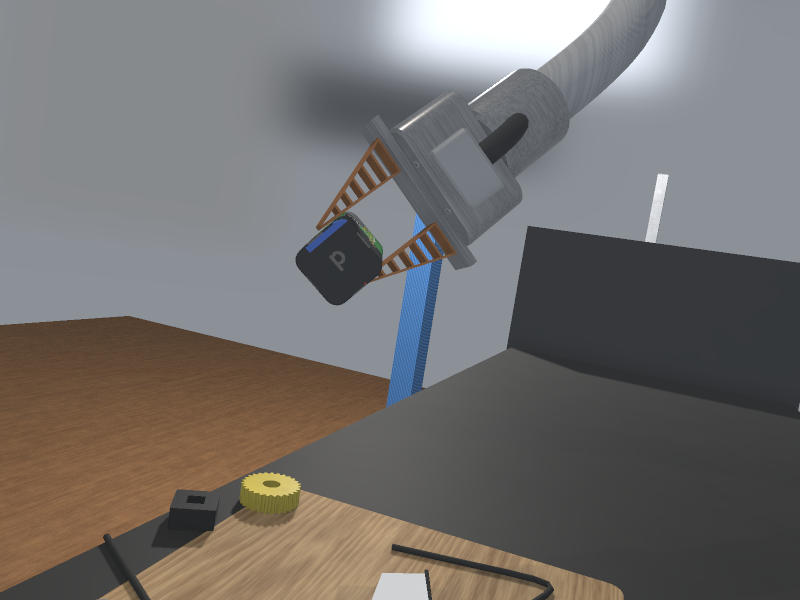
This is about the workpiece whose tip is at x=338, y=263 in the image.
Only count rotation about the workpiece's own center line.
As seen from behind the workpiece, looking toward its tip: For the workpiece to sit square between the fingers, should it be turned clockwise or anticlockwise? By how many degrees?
5° anticlockwise
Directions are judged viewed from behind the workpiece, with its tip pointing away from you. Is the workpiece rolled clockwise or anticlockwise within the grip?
Clockwise
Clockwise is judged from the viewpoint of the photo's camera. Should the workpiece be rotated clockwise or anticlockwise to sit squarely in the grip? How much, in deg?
5° clockwise
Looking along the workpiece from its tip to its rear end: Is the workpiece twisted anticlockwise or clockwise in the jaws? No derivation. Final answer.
Anticlockwise
